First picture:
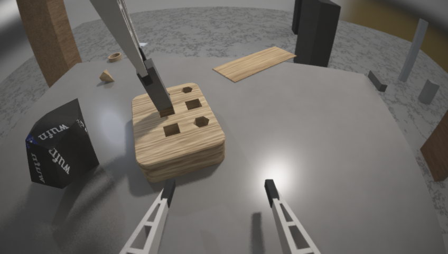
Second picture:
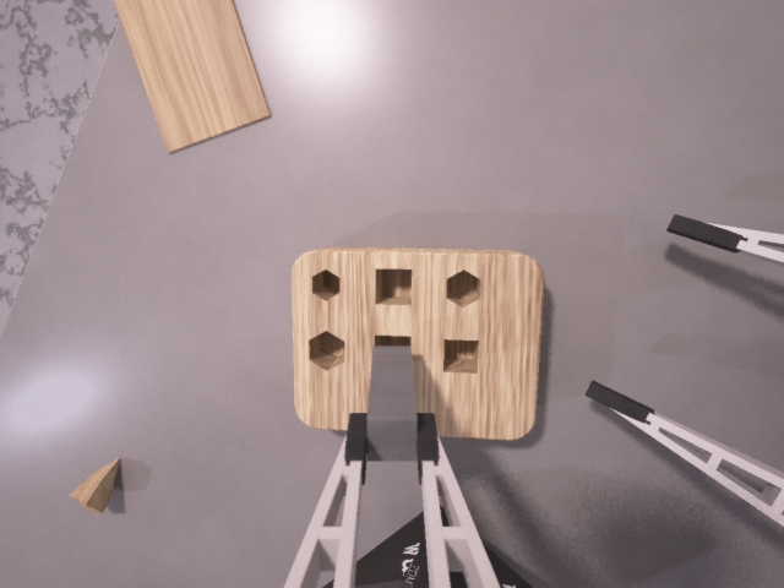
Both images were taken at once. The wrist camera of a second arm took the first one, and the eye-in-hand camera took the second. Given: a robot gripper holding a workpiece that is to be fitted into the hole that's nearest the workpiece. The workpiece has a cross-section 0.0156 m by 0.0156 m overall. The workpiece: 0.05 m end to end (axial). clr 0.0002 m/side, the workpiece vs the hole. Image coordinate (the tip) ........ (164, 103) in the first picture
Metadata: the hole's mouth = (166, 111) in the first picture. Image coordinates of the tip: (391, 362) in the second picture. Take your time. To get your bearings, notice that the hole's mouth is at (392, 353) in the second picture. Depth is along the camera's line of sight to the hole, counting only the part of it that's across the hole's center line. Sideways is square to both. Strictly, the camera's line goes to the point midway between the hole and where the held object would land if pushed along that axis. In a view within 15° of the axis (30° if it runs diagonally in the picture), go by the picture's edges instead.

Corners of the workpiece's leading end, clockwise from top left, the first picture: (156, 101), (169, 95), (172, 105), (158, 111)
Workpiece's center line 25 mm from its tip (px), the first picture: (154, 86)
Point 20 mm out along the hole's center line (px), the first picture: (162, 95)
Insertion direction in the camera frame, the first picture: [0.02, 0.71, 0.70]
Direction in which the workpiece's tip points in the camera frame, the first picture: [0.17, 0.58, 0.80]
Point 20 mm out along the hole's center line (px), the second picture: (387, 368)
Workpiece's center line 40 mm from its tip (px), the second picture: (392, 421)
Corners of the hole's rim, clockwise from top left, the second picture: (375, 335), (411, 336), (410, 371), (374, 370)
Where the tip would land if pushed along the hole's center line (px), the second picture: (394, 354)
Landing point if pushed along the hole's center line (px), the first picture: (166, 111)

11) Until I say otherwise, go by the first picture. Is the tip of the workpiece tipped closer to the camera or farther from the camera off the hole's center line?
Farther

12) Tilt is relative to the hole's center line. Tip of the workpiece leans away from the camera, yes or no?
Yes

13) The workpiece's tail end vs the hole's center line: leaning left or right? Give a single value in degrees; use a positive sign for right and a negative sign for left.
-11

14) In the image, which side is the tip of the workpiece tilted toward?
Right

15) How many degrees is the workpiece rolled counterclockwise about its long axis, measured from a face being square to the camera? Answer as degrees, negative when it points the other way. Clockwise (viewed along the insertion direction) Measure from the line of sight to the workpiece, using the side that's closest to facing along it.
-9

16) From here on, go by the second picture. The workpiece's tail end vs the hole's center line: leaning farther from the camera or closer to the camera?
Farther

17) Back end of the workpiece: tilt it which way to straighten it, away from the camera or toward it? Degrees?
Toward the camera, 9°
